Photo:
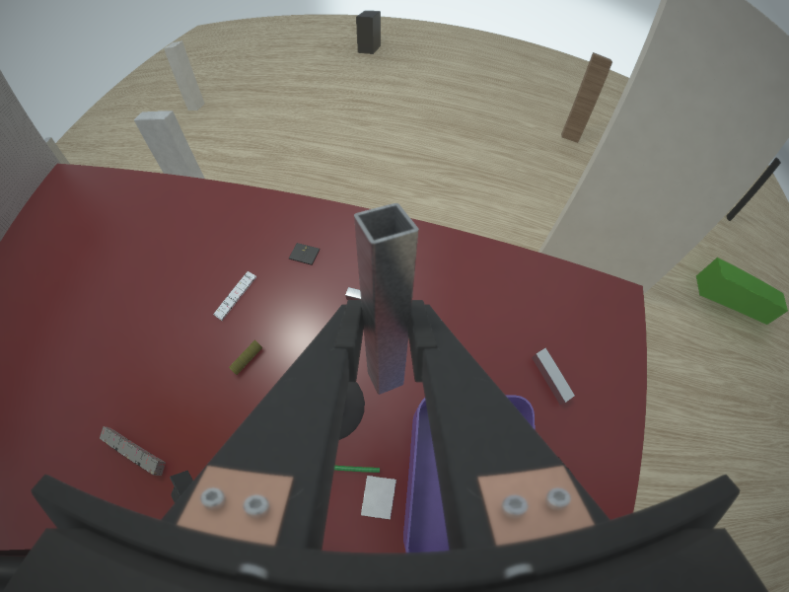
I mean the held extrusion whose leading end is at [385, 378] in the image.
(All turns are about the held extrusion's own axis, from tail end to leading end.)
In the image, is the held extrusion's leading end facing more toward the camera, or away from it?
away

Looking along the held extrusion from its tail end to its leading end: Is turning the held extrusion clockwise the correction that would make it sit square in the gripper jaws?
yes

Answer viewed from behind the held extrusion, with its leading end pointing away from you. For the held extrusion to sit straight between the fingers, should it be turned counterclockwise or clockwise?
clockwise

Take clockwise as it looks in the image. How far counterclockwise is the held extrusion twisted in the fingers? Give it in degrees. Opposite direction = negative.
+24
